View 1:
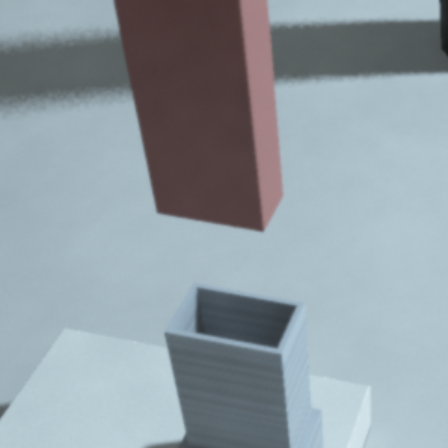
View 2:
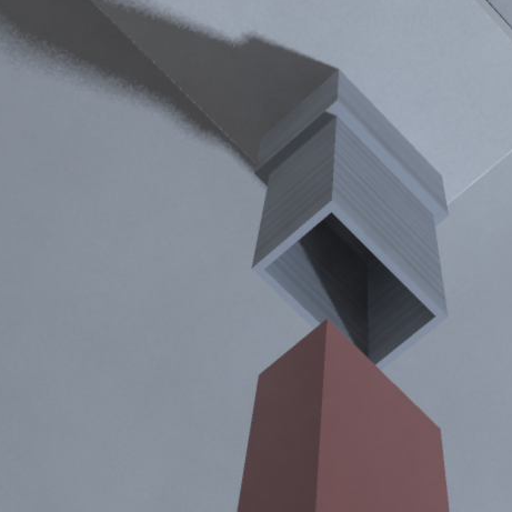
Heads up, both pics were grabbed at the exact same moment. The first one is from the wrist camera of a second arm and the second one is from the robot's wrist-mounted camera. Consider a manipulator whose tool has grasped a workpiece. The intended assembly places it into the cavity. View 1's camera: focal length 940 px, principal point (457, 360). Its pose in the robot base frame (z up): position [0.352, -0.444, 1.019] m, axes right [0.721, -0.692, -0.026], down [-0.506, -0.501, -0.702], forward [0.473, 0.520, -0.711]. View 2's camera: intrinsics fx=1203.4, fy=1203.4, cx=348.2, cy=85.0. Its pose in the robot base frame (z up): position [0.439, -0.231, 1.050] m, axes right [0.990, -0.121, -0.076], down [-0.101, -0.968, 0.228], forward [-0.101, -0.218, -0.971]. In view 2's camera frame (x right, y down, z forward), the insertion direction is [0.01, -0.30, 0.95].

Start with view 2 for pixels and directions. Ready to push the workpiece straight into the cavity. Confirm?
Yes. It's lined up and straight, so guide it straight in.
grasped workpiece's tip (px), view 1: (221, 208)
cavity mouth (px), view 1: (236, 316)
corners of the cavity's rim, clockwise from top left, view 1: (196, 287), (297, 305), (277, 348), (172, 328)
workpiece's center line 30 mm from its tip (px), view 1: (201, 67)
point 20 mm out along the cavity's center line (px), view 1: (226, 245)
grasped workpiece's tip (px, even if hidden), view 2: (350, 398)
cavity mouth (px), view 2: (350, 292)
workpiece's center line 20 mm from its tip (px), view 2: (348, 496)
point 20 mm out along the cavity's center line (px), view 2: (349, 362)
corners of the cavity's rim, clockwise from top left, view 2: (264, 269), (331, 211), (435, 316), (368, 370)
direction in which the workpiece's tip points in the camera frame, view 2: [0.01, -0.30, 0.95]
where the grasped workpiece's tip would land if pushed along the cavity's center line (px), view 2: (351, 291)
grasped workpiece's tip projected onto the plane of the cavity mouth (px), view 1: (236, 316)
